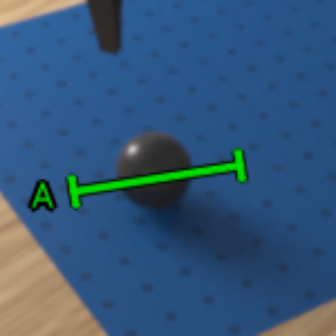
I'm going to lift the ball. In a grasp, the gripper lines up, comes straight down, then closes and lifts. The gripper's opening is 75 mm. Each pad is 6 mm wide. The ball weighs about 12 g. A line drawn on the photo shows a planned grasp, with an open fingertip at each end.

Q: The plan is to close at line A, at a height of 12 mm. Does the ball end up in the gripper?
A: Yes
